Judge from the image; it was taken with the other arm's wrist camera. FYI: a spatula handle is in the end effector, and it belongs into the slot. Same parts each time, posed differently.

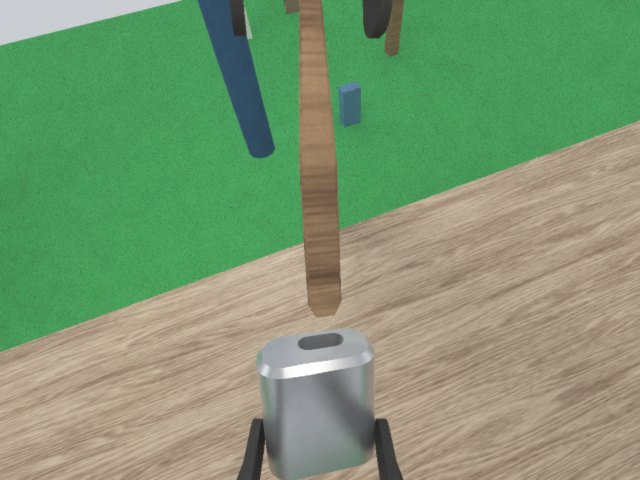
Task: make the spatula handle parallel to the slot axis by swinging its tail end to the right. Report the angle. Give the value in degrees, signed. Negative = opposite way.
0

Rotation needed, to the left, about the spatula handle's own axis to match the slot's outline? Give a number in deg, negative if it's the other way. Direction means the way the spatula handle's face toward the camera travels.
0

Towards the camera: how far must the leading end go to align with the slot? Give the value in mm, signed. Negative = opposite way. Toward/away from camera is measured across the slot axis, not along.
+0.8
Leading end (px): (325, 314)

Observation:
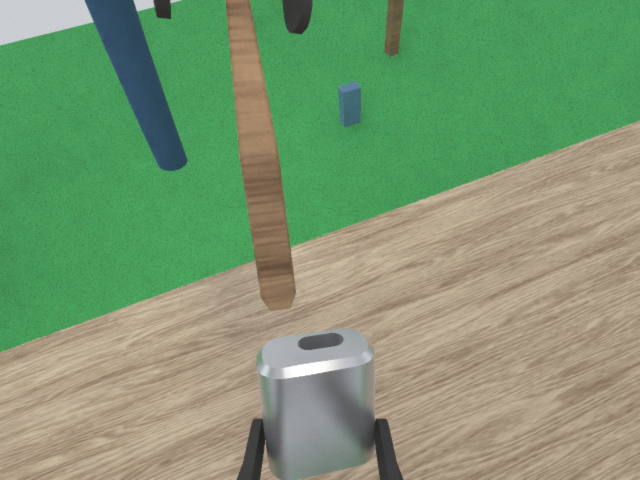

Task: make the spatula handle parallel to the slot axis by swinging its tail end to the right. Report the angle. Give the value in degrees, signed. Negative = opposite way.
+3

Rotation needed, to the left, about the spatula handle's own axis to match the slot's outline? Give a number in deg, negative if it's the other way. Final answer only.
-1

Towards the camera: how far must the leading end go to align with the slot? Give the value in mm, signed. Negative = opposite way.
-0.1
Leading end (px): (280, 308)

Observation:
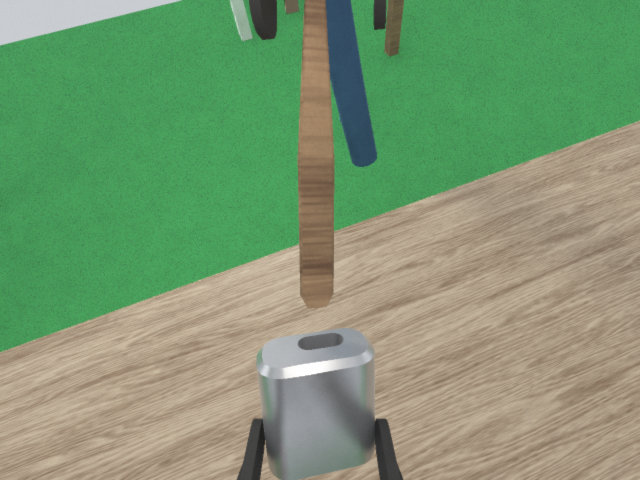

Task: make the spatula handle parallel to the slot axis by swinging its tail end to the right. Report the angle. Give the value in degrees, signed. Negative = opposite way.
-3

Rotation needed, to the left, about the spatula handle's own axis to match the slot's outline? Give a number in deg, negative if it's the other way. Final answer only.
+1

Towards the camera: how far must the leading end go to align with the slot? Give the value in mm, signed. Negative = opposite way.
+2.0
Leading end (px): (317, 306)

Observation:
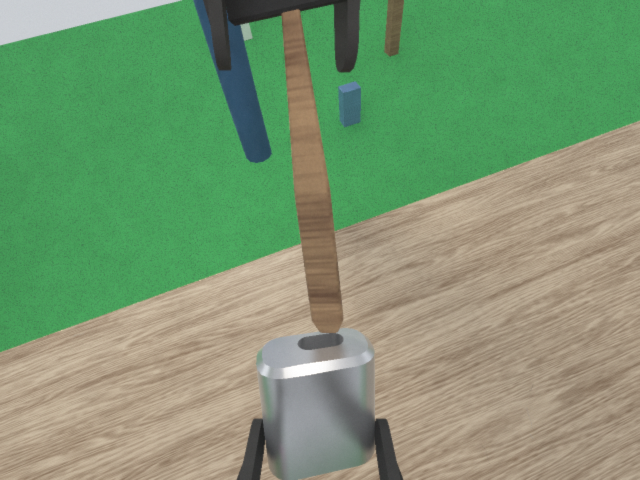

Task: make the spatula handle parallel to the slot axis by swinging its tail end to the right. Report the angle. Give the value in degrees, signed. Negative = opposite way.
+4

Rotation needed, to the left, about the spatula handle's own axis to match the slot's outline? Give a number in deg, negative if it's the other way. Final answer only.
-21

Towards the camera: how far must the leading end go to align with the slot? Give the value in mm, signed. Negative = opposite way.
+3.3
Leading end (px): (328, 331)

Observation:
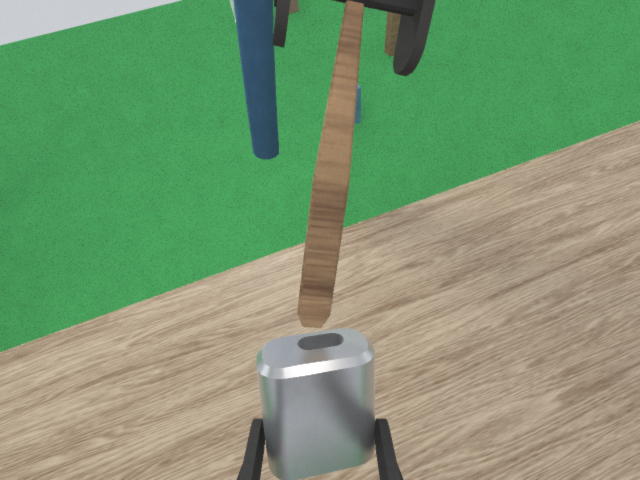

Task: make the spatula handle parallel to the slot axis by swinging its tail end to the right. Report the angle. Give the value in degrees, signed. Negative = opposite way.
-10

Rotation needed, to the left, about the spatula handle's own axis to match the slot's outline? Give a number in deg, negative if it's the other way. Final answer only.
-5

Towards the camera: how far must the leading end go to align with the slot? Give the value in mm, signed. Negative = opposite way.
+1.5
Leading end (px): (312, 326)

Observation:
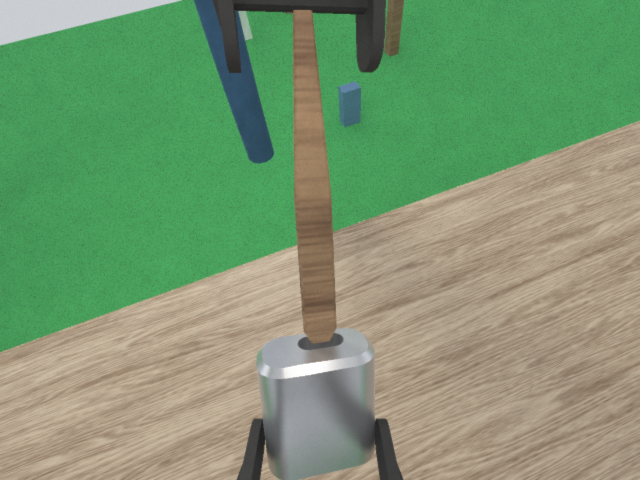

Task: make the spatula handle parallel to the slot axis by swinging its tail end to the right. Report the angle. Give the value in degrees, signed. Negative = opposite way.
0

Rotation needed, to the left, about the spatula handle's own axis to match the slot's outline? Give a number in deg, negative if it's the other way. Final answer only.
0

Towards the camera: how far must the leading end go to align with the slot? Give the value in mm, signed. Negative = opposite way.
0.0
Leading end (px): (320, 340)

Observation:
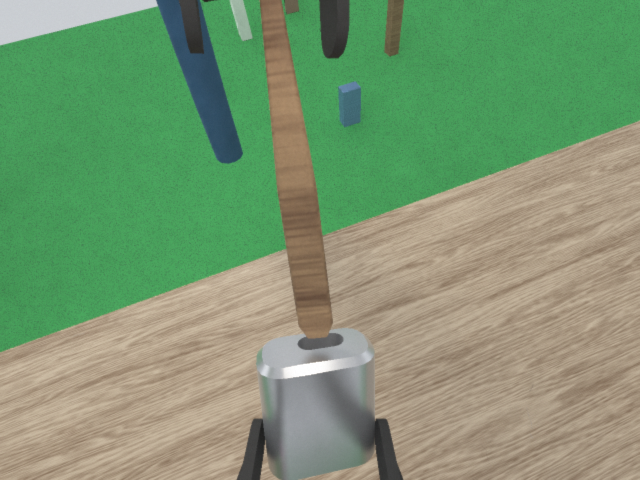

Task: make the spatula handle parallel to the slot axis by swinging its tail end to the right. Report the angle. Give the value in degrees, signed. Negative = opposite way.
+4

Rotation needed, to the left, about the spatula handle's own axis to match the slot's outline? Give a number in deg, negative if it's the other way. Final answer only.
-13

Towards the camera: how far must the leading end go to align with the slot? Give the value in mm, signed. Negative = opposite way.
-2.5
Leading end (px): (317, 336)

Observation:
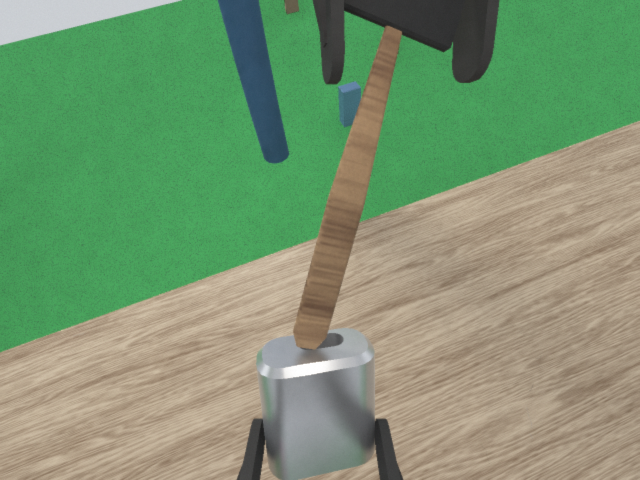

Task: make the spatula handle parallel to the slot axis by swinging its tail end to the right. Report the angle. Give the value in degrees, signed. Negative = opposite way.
-18

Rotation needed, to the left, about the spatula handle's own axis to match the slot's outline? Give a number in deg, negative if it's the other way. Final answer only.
0

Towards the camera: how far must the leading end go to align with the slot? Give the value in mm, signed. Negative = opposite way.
-3.8
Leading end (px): (306, 346)
